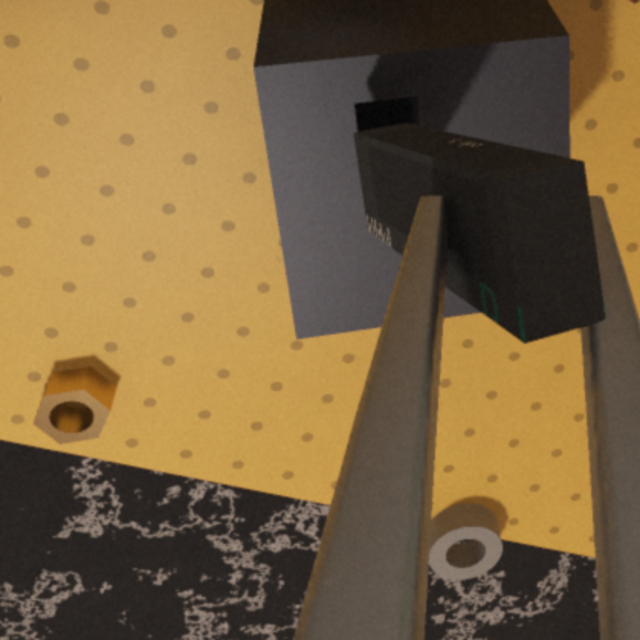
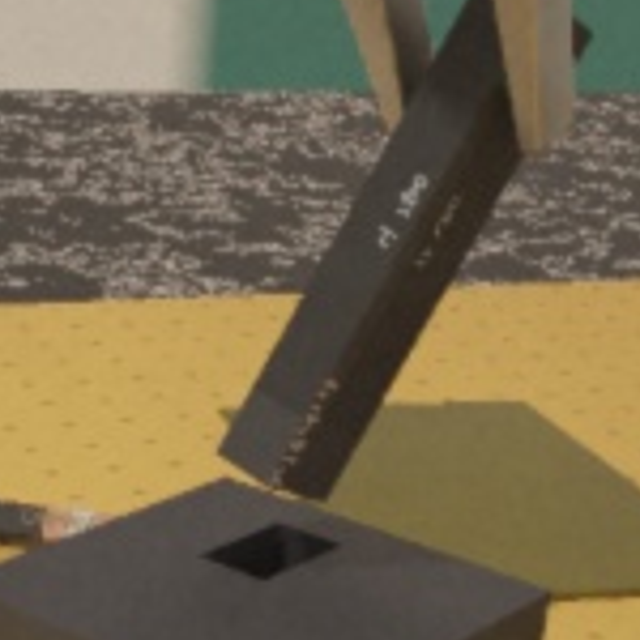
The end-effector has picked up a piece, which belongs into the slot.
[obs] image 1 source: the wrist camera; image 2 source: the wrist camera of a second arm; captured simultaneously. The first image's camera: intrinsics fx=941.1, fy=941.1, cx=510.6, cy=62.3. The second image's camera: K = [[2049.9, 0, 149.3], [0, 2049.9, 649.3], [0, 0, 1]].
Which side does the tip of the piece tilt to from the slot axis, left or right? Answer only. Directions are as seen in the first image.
Left

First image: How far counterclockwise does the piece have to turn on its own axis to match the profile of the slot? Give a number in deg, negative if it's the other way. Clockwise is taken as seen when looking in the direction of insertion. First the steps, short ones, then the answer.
Across its tip, its midline runs from x=379, y=127 to x=394, y=225
Matched to the slot, that would run from x=379, y=127 to x=394, y=225
So it's rolled about 0°
Answer: 0

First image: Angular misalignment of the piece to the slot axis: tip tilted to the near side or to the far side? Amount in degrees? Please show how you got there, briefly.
Tip at x=387, y=176
50 mm back along its center line: x=464, y=211
If it were straight, that would be at x=407, y=336
The difference has a component of 95.1 px to the near side
At about 5.14 px/mm, that's 95.1 / 5.14 = 18.5 mm
Its tail end leans asin(18.5 / 50) = 22° that way, so its tip points to the far side
Answer: Far side, 22°

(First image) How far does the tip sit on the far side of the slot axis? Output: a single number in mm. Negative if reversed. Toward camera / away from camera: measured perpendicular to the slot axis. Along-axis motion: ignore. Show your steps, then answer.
The first image: tip at x=387, y=176, slot at x=390, y=145
The second image: tip at x=270, y=478, slot at x=271, y=550
Let g be the gap along the axis, d the offset away from the first image's camera, and s the offset to the right in the first image
s ≈ -1.5 mm
In the first image it looks 6.2 mm out along the axis: 0.48 g + 0.87 d + 0.01 s = 6.2
In the second image it looks 11.6 mm out along the axis: 0.92 g - 0.32 d - 0.2 s = 11.6
Solving: g = 12.4 mm, d = 0.3 mm
Answer: 0.3

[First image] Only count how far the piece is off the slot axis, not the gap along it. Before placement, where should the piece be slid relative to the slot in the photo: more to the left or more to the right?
It should be slid more to the right.

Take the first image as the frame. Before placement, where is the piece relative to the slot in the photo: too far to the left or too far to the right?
It's too far to the left.
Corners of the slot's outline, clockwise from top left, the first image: x=354, y=103, x=417, y=96, x=424, y=186, x=364, y=193
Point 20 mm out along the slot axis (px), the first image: x=396, y=194
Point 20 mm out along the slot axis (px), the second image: x=284, y=436
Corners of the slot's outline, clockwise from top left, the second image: x=197, y=555, x=278, y=521, x=343, y=545, x=263, y=581
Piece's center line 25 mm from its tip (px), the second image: x=347, y=343
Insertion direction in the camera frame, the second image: [-0.08, 0.90, 0.43]
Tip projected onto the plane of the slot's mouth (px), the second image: x=263, y=548
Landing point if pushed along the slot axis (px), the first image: x=383, y=148

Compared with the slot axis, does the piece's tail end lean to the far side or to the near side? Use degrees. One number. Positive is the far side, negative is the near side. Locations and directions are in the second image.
12

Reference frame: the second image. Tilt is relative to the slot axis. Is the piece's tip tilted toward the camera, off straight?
Yes.

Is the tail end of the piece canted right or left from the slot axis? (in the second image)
Right

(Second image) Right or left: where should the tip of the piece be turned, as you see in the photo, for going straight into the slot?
right
